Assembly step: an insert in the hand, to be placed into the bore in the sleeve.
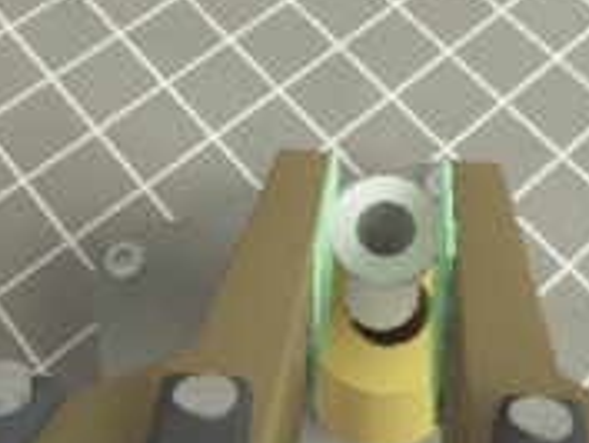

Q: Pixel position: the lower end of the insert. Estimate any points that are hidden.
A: [381, 291]

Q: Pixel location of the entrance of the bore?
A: [388, 304]

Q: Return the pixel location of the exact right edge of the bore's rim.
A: [428, 307]

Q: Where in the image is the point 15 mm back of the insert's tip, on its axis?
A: [384, 245]

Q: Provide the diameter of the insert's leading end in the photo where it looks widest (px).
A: 75 px

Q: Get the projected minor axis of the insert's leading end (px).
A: 72 px

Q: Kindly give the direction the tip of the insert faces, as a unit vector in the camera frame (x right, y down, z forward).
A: [-0.05, 0.60, 0.80]

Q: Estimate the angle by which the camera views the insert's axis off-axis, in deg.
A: 21°

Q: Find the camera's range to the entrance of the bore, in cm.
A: 15.0 cm

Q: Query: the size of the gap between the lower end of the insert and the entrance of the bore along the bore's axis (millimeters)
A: 2 mm

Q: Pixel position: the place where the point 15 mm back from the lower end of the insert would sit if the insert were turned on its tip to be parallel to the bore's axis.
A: [384, 245]

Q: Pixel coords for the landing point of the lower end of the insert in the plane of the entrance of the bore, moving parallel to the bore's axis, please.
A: [380, 296]

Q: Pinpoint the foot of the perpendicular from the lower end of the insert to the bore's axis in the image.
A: [388, 300]

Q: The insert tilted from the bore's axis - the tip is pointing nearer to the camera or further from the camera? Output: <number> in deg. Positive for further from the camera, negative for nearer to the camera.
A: 0

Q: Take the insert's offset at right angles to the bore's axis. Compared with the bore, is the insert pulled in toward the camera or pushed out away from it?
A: Pushed out

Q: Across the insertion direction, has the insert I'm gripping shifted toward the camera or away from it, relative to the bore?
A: It has shifted away from the camera.

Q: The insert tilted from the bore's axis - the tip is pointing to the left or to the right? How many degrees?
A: 0°
